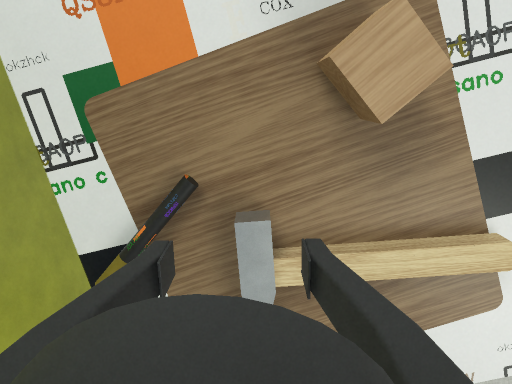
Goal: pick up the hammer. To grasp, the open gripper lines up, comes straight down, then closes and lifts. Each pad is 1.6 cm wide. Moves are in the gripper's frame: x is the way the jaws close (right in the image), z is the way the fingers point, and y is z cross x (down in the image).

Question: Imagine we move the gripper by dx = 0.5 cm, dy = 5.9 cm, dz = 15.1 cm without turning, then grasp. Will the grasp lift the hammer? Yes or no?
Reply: No
